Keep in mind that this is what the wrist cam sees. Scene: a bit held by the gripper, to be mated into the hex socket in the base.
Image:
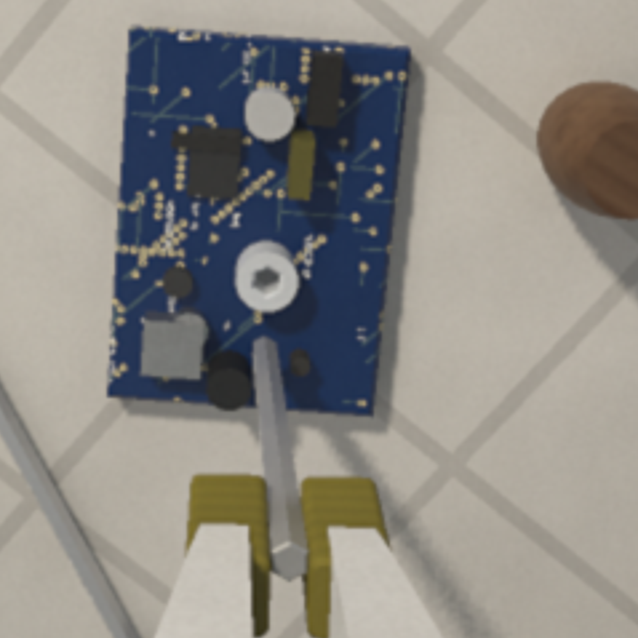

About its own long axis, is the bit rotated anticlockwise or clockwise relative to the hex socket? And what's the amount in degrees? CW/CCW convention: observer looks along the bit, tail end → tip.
anticlockwise, 3°
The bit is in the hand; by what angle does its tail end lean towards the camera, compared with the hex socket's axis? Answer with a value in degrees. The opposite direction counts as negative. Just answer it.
7
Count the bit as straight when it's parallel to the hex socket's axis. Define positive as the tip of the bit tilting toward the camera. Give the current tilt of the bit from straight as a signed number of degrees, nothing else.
-7
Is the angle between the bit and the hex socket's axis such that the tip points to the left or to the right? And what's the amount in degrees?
left, 1°
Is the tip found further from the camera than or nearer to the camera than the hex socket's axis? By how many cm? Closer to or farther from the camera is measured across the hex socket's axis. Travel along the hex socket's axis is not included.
further, 1.0 cm
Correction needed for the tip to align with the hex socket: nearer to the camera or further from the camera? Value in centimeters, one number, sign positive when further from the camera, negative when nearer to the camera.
-1.0
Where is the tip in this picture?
[264, 348]
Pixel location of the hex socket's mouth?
[267, 282]
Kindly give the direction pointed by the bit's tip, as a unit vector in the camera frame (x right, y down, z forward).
[0.01, -0.09, 1.00]
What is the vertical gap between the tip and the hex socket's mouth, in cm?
0.2 cm
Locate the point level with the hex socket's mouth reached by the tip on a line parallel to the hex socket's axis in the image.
[264, 344]
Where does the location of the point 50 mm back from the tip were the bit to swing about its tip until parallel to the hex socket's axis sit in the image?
[274, 508]
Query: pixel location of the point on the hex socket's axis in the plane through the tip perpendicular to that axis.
[267, 285]
